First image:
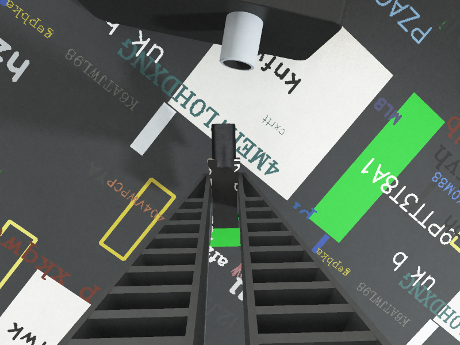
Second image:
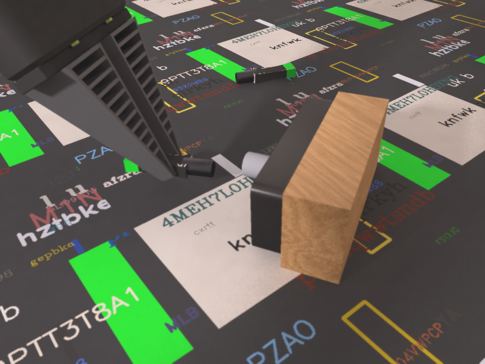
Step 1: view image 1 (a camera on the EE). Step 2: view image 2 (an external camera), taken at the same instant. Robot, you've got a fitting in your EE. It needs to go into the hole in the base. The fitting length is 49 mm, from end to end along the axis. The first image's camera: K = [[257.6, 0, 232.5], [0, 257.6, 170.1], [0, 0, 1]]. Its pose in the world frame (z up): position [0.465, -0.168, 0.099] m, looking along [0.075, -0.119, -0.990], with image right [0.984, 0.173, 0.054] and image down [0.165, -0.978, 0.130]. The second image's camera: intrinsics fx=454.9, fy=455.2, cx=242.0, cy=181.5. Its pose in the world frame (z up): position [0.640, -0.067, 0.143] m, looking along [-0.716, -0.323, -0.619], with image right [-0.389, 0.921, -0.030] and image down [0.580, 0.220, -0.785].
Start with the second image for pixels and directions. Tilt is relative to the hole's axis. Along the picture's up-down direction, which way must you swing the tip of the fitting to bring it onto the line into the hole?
Downward
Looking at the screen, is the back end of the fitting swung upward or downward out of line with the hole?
downward
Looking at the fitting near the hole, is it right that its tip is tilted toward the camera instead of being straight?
No
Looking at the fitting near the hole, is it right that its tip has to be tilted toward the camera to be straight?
Yes
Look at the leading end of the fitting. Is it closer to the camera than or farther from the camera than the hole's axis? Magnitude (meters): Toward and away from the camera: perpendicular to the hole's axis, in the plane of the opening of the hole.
Farther, 0.0071 m
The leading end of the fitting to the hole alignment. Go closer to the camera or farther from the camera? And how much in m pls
Closer, 0.0071 m
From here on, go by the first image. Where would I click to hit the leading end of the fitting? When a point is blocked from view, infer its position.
[223, 124]
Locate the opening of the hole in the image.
[237, 65]
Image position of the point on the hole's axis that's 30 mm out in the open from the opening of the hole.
[222, 150]
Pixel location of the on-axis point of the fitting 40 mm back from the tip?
[225, 222]
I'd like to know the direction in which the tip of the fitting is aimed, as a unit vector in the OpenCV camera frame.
[-0.02, -0.99, -0.13]
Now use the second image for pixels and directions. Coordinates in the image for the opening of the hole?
[246, 163]
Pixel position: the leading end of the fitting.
[213, 168]
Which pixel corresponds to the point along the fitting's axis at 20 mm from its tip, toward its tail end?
[178, 165]
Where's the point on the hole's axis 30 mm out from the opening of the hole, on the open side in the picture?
[194, 151]
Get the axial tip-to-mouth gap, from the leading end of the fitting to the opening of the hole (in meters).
0.0202 m
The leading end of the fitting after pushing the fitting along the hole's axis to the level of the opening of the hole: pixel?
[247, 176]
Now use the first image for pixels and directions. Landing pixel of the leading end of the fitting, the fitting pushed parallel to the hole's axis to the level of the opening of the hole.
[232, 71]
